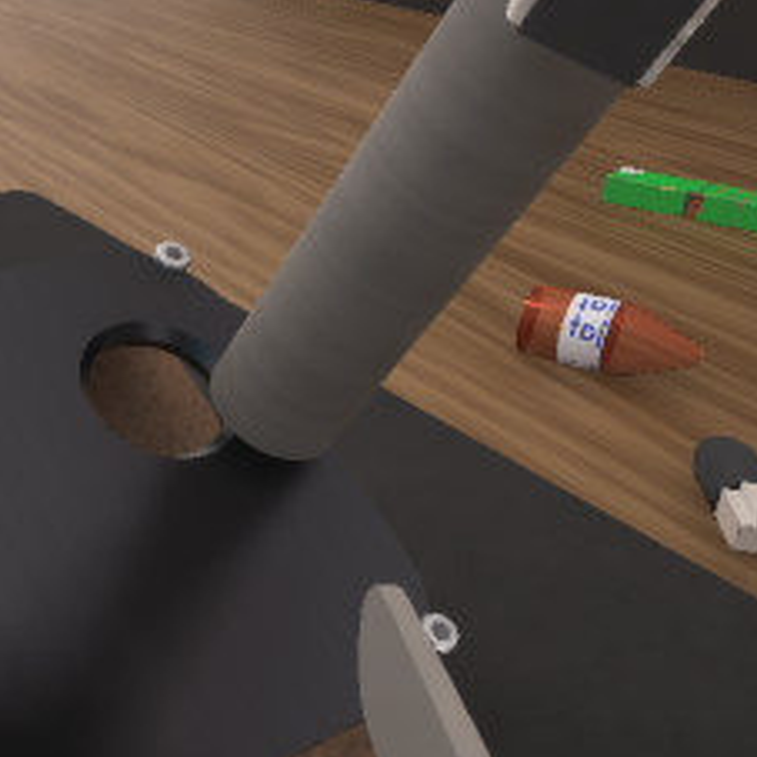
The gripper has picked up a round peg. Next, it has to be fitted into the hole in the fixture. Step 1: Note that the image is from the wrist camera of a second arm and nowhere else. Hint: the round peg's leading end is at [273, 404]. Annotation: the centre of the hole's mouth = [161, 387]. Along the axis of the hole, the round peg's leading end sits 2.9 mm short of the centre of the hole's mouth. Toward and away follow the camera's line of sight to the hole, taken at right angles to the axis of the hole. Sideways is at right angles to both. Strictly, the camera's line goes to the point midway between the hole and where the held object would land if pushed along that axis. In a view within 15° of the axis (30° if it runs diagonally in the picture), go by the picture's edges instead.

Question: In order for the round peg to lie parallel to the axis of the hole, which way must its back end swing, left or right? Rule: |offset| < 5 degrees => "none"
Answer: none
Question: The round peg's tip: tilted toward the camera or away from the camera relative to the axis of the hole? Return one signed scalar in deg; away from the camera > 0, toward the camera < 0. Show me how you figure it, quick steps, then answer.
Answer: Tip at [273, 404]
50 mm back along its center line: [456, 155]
If it were straight, that would be at [439, 165]
The difference has a component of 18.7 px away from the camera
At about 4.28 px/mm, that's 18.7 / 4.28 = 4.4 mm
Its back end leans asin(4.4 / 50) = 5° that way, so its tip points toward the camera
Answer: -5
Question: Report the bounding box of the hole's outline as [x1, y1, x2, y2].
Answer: [92, 331, 229, 447]
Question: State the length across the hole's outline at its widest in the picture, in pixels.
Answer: 146 px
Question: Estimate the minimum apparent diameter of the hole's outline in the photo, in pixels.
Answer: 105 px
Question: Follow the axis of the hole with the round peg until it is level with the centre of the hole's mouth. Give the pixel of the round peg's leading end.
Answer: [265, 415]
